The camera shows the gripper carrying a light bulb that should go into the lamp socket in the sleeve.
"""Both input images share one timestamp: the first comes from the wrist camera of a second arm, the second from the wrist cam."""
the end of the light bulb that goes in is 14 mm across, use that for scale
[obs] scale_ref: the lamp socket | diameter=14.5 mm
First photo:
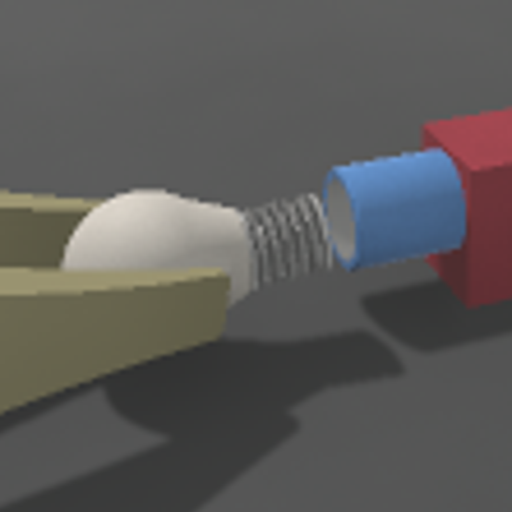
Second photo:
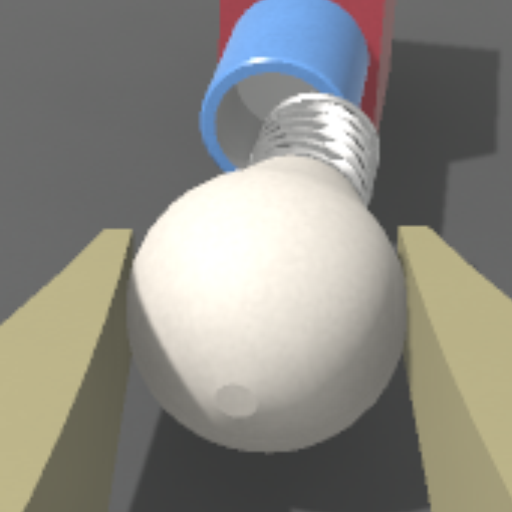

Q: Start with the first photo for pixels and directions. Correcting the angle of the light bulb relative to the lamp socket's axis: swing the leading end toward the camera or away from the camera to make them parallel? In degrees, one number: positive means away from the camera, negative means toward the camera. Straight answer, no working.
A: 5

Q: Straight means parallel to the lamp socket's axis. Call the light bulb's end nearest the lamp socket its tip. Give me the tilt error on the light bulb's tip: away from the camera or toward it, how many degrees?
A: Toward the camera, 5°

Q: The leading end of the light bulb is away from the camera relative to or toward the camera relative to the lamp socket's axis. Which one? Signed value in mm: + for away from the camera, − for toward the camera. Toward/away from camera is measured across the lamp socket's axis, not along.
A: -6

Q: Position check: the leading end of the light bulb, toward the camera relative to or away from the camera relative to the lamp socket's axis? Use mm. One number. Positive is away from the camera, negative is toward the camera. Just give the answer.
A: -6

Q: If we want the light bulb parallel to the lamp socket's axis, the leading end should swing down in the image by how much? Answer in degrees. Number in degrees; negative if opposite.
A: 2
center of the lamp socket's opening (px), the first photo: (340, 219)
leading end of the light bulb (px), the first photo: (320, 230)
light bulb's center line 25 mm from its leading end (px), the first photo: (176, 265)
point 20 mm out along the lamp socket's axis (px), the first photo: (231, 241)
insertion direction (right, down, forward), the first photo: [0.91, -0.10, 0.40]
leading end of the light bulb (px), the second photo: (321, 142)
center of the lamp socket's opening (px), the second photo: (275, 128)
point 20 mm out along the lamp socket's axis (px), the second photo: (248, 214)
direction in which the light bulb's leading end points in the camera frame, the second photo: [0.20, -0.49, 0.84]
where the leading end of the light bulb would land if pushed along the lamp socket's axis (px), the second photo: (327, 119)
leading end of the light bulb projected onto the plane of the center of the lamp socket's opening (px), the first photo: (352, 224)

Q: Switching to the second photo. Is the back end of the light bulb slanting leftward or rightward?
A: It slants leftward.

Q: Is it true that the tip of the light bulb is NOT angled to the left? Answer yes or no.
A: yes
